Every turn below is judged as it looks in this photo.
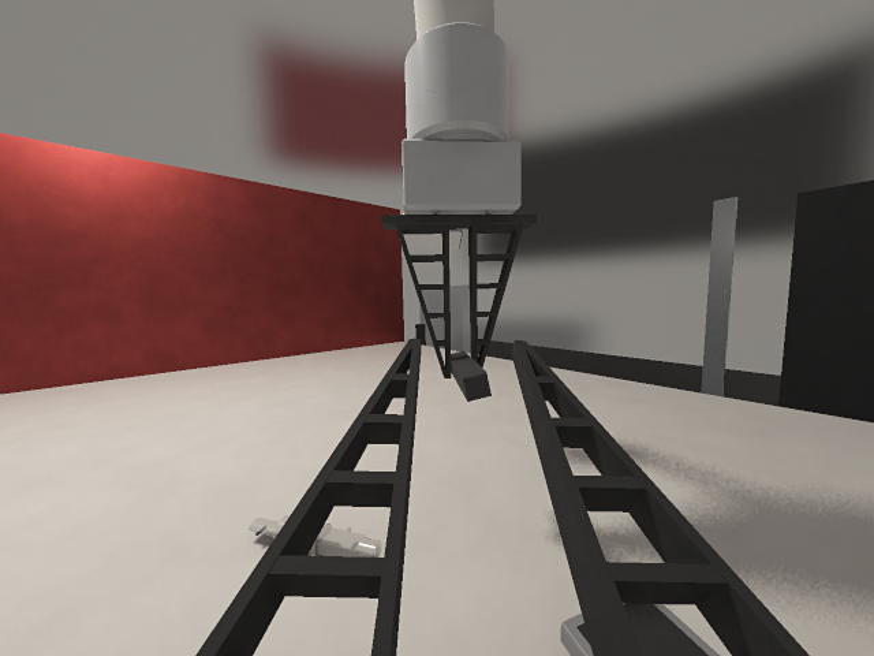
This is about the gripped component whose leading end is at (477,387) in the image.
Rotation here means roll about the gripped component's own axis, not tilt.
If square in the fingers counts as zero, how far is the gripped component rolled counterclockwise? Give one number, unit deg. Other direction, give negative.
12
